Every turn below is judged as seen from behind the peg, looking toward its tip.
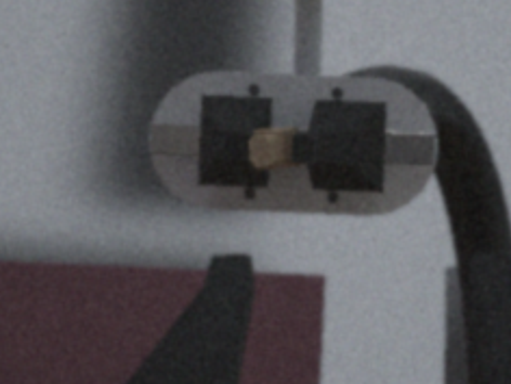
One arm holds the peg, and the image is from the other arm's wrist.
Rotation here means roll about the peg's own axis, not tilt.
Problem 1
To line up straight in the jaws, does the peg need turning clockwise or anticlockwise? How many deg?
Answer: 7° anticlockwise

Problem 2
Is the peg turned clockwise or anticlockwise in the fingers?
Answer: Clockwise
